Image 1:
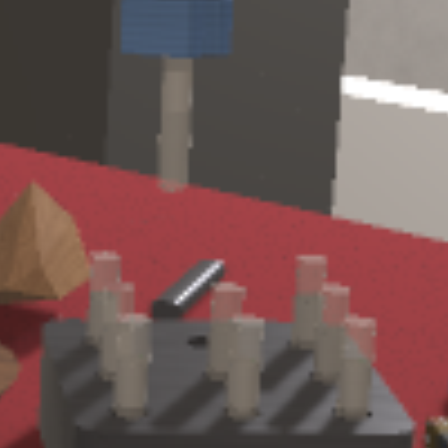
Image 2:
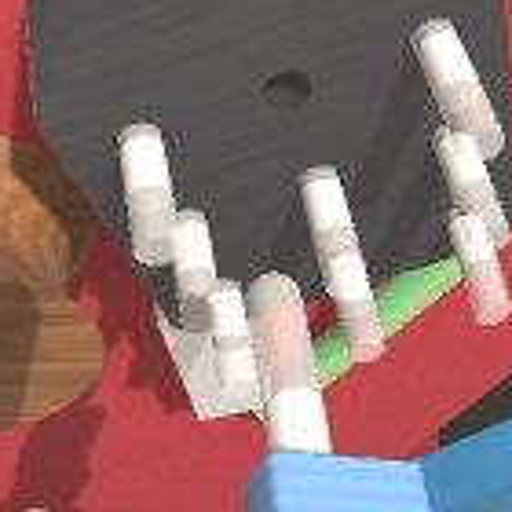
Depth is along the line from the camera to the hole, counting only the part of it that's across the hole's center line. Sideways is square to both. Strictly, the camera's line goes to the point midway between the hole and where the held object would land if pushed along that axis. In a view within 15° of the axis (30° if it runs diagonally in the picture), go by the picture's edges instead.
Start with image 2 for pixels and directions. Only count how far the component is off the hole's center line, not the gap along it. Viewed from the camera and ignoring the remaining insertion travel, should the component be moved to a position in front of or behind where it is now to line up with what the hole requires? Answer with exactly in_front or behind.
behind
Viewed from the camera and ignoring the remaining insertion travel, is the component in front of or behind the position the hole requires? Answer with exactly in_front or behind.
in_front
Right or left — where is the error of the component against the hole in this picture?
Left
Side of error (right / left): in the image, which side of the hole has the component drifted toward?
Left
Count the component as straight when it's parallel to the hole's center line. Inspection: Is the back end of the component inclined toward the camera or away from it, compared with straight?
The back end is inclined 7° toward the camera.
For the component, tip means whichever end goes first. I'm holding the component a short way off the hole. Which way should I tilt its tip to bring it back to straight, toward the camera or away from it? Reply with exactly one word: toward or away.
toward
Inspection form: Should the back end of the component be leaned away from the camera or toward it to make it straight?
The back end should be leaned 7° away from the camera.
